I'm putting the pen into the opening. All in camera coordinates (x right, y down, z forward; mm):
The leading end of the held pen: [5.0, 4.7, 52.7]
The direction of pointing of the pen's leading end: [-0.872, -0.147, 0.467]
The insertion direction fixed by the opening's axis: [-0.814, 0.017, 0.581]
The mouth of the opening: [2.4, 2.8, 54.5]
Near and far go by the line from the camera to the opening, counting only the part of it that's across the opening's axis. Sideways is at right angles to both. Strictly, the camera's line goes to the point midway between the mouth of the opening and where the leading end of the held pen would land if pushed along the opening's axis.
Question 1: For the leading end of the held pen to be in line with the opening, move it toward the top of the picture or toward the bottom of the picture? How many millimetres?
up, 2.0 mm

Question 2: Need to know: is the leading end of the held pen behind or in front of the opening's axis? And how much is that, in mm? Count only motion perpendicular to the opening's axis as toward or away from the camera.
behind, 0.2 mm

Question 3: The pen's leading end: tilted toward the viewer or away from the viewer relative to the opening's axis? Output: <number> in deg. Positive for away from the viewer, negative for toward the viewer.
-8

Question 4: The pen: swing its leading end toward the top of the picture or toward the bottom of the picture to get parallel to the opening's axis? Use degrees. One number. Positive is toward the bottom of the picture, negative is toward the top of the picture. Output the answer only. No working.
9
